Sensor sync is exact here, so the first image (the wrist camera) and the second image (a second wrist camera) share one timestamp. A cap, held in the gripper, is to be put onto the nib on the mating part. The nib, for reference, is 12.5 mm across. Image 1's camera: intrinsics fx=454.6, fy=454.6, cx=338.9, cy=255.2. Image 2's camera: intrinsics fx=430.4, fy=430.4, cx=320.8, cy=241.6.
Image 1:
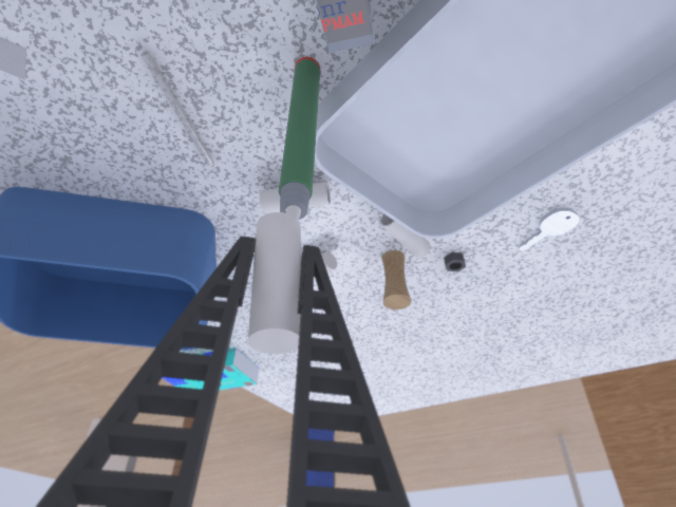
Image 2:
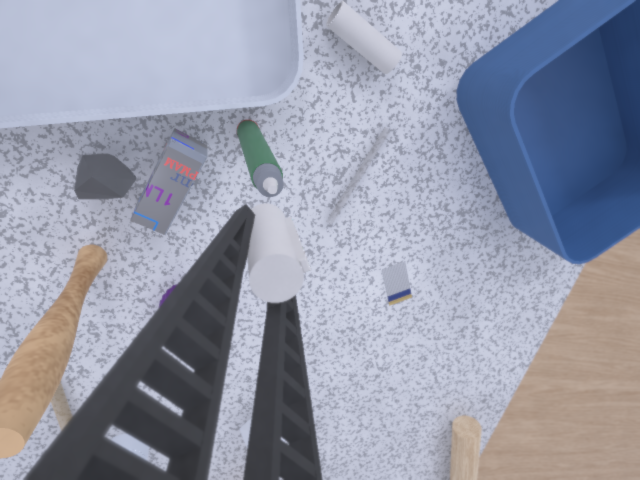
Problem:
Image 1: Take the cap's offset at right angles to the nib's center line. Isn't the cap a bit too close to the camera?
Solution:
Yes
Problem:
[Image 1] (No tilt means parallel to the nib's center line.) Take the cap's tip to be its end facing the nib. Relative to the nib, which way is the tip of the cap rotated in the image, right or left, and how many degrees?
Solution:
Left, 3.8 degrees
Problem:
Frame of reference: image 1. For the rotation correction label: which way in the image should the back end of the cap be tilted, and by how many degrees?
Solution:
Left, 3.8°
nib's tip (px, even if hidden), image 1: x=292, y=223
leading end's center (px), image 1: x=278, y=226
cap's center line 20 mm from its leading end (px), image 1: x=277, y=270
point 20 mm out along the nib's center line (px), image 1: x=288, y=263
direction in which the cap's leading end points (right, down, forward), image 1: [-0.06, -0.78, 0.62]
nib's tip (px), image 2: x=272, y=189
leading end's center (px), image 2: x=265, y=222
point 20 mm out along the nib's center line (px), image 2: x=280, y=207
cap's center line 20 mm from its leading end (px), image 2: x=269, y=243
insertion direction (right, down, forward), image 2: [-0.23, -0.43, 0.87]
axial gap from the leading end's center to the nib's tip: 11.0 mm
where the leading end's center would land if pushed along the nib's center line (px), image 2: x=262, y=212
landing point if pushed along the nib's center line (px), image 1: x=281, y=205
